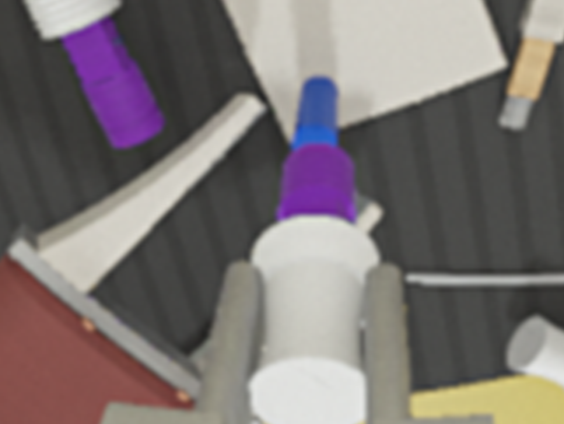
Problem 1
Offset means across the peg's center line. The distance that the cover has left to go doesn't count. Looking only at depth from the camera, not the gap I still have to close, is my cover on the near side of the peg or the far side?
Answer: It's on the far side.
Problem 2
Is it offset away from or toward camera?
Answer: Away
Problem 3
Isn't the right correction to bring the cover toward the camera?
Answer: Yes
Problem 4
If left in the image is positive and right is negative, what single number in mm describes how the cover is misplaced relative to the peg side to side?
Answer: -1.9 mm
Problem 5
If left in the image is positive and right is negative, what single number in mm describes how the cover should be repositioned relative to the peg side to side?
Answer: +1.9 mm
